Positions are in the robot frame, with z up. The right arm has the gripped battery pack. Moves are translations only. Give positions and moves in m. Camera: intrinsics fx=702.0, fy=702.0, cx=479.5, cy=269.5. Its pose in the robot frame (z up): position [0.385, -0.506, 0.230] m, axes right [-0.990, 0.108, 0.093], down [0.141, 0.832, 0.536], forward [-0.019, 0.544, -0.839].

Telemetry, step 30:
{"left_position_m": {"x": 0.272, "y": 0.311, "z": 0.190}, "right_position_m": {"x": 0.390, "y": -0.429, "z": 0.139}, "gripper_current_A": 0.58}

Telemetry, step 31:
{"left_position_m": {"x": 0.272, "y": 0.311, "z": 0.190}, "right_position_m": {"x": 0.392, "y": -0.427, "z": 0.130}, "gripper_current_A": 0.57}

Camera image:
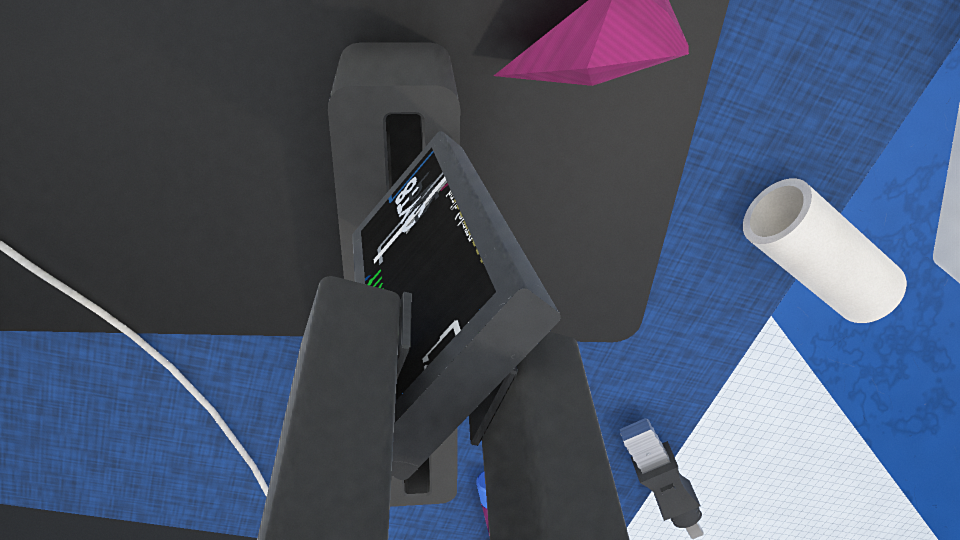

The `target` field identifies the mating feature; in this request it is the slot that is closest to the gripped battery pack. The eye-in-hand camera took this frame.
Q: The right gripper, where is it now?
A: {"x": 0.392, "y": -0.427, "z": 0.130}
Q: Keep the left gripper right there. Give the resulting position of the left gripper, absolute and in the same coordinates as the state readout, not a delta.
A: {"x": 0.272, "y": 0.311, "z": 0.190}
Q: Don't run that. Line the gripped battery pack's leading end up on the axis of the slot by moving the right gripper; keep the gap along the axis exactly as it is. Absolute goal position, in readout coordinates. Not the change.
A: {"x": 0.392, "y": -0.427, "z": 0.130}
